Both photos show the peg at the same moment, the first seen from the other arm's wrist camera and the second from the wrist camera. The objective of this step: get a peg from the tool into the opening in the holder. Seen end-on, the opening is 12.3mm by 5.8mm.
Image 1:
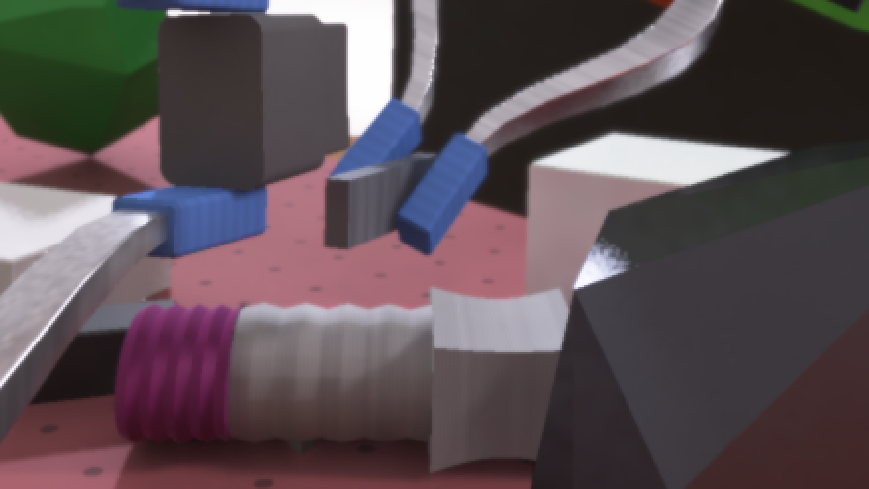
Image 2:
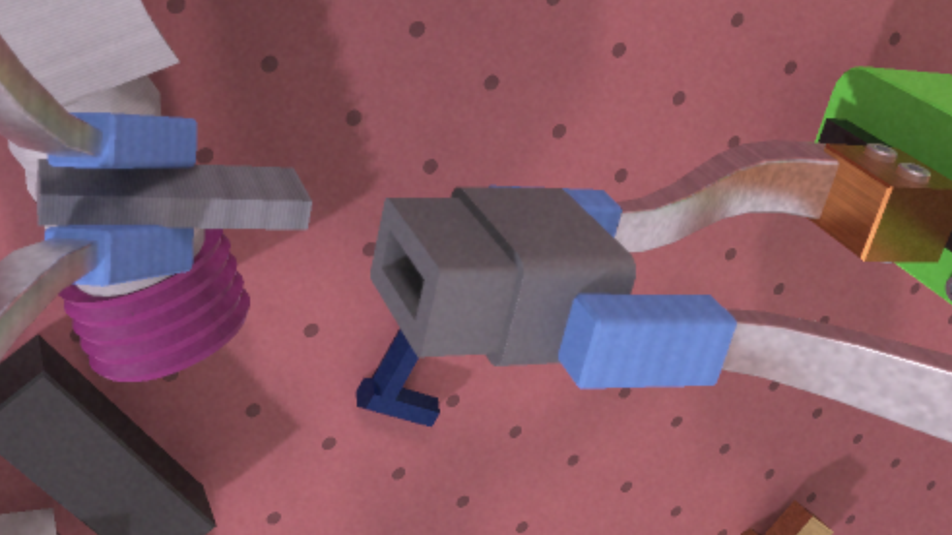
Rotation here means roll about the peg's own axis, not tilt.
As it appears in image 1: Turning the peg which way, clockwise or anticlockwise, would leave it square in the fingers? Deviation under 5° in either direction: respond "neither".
clockwise
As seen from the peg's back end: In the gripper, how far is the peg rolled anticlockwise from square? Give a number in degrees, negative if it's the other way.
-23
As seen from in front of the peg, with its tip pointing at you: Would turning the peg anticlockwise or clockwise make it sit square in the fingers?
clockwise
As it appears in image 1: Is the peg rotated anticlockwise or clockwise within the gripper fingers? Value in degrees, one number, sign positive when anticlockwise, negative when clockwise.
23
